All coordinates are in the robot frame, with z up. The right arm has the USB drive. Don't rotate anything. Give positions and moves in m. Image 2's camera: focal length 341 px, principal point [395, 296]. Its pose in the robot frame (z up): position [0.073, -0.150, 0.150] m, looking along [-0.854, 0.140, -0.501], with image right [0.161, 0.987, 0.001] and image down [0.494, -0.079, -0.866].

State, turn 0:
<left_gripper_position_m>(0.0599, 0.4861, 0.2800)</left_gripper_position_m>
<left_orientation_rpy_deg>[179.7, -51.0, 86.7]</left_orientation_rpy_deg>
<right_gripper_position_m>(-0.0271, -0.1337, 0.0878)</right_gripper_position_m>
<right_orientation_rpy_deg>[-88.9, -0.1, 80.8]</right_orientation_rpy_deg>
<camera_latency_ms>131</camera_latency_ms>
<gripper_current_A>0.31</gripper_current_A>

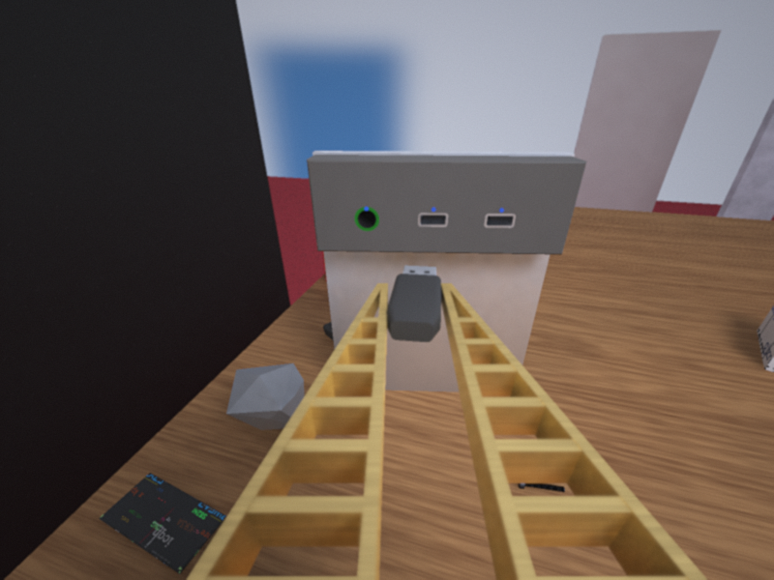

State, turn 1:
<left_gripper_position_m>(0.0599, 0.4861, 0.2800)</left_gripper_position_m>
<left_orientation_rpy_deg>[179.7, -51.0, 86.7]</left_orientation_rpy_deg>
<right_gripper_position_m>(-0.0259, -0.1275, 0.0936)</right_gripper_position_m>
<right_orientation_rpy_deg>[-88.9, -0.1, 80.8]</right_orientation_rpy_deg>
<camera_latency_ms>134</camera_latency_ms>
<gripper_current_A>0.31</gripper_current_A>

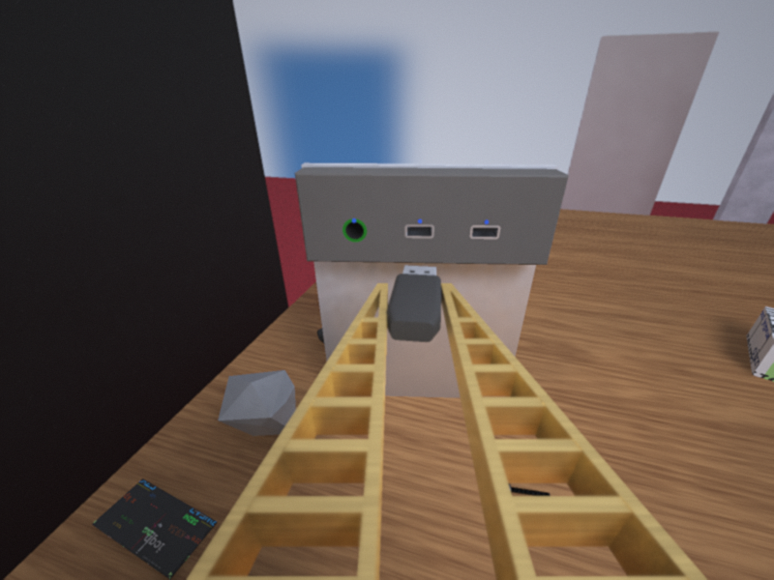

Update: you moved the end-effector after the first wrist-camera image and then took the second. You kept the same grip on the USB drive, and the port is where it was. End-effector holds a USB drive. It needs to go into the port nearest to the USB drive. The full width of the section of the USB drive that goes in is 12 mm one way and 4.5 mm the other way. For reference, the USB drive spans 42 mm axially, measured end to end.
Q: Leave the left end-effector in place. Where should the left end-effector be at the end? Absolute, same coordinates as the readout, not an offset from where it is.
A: (0.0599, 0.4861, 0.2800)

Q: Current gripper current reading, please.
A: 0.31 A
